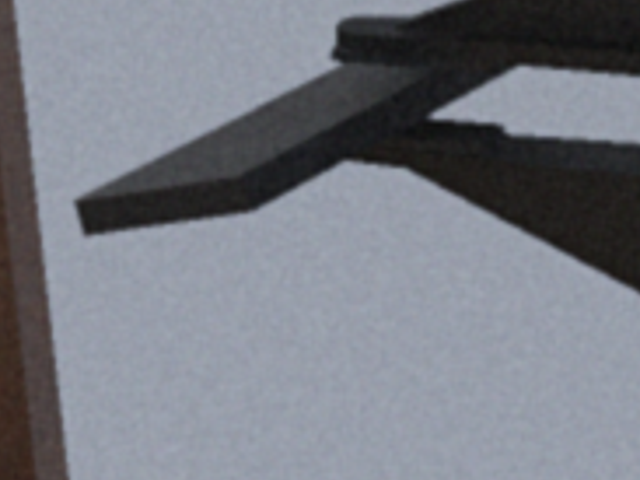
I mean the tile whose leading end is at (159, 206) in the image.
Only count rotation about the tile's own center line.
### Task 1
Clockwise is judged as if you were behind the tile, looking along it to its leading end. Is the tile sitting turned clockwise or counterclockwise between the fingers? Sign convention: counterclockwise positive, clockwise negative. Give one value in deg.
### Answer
-19
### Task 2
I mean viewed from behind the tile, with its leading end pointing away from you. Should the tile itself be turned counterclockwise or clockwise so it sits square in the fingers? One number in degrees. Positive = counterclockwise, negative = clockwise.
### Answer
19
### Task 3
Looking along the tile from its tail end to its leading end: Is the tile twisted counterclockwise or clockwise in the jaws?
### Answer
Clockwise
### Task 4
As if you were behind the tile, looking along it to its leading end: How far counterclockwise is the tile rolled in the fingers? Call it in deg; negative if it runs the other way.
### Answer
-19
